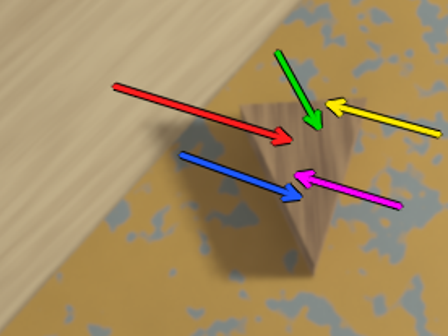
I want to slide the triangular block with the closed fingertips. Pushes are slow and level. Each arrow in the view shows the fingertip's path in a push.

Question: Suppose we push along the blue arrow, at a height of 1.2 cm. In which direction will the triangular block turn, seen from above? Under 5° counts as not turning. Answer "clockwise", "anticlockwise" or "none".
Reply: anticlockwise

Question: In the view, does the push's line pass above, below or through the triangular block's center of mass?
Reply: Below it

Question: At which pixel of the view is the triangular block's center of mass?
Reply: (306, 163)

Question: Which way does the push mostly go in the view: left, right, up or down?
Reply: right
